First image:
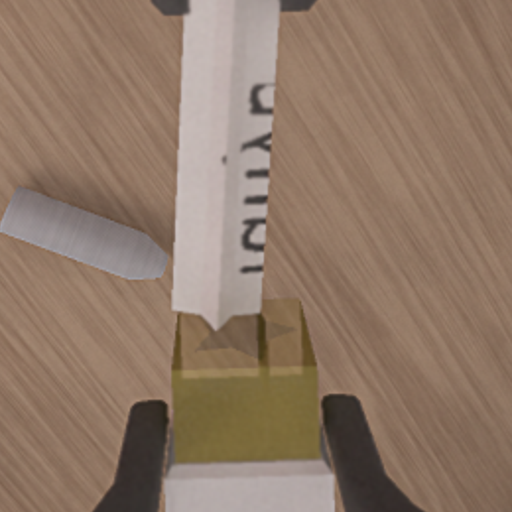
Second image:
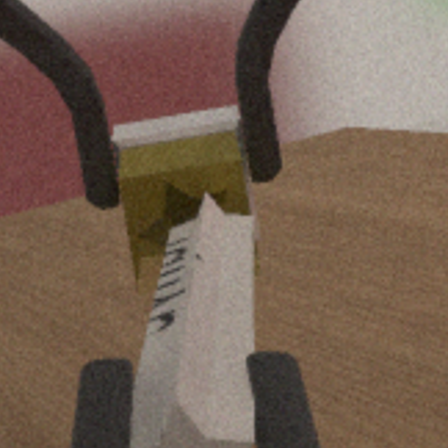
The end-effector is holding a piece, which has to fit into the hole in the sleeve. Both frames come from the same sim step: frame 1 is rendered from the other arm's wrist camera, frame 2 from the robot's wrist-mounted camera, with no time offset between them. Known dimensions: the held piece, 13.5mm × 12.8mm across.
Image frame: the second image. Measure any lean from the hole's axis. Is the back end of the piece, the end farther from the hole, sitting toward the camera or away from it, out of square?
Toward the camera
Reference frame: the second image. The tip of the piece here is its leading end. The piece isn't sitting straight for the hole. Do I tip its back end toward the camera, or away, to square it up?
Away
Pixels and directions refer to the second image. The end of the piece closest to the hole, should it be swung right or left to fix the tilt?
It should be swung left.
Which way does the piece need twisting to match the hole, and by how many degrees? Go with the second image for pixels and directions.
Counterclockwise, 16°
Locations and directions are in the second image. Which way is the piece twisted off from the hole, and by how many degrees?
Clockwise, 16°
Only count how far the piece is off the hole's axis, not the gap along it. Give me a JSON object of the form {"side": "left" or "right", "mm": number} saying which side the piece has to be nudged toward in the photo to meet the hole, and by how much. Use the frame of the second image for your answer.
{"side": "left", "mm": 3.8}
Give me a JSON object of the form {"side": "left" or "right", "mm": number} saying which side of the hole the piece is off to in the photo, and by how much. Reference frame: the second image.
{"side": "right", "mm": 3.8}
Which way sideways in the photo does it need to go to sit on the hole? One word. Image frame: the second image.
left
